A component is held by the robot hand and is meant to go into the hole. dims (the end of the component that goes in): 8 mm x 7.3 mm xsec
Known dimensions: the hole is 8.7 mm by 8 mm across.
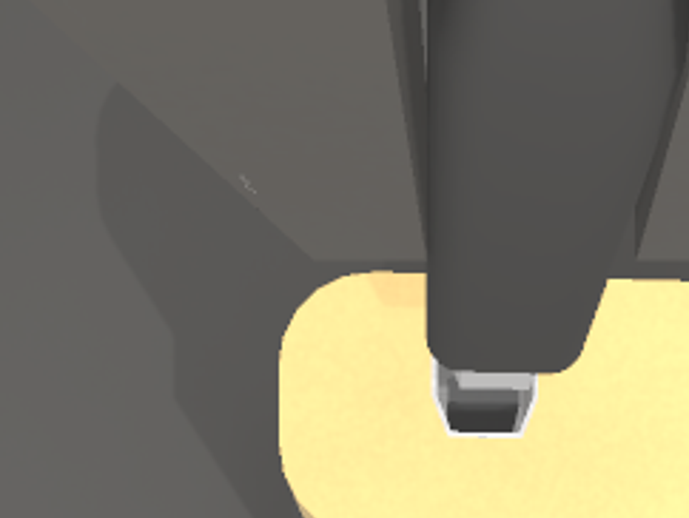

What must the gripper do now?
It's lined up and straight, so guide it straight in.
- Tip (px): [494, 343]
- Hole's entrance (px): [485, 387]
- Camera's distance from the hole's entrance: 11.6 cm
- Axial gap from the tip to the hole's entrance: 10 mm
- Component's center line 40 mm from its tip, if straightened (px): [543, 32]
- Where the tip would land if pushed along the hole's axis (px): [487, 386]
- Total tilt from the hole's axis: 0°
